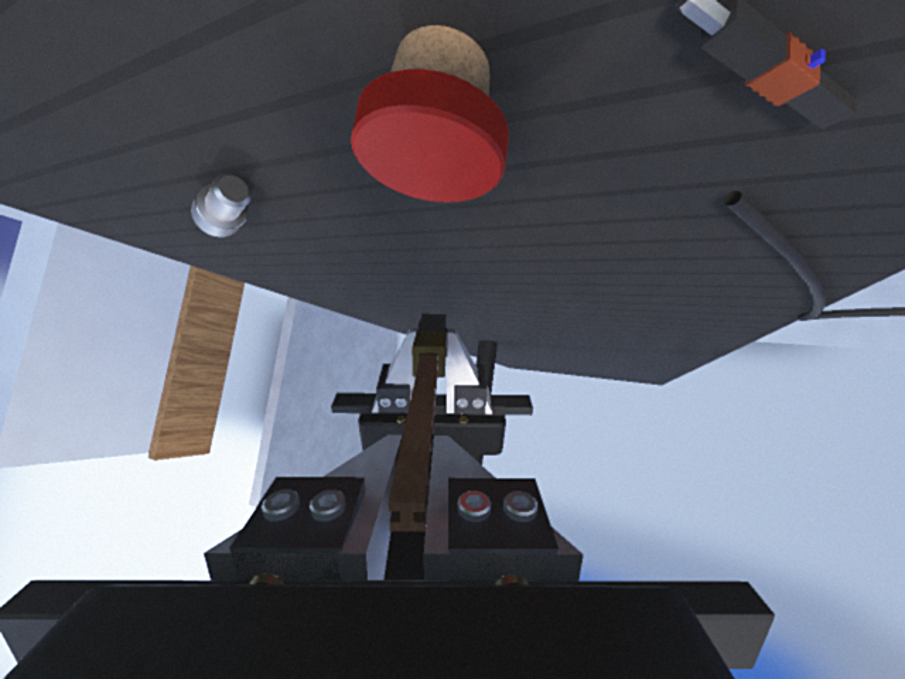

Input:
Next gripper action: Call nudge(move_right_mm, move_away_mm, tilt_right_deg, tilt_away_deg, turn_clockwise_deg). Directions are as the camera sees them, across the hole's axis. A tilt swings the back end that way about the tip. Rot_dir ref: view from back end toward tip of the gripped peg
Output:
nudge(-0.2, 0.0, 0, 0, 0)

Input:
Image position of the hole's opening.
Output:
[428, 362]

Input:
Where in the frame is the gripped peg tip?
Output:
[429, 362]

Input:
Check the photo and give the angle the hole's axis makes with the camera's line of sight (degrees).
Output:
22.5°

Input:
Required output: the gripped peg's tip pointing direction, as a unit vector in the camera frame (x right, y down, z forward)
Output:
[-0.01, -0.32, 0.95]

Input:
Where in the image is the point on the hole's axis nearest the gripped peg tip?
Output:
[428, 362]

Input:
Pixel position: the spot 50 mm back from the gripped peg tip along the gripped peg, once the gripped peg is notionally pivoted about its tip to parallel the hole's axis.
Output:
[420, 429]

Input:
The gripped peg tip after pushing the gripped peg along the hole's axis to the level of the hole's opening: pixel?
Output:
[429, 362]
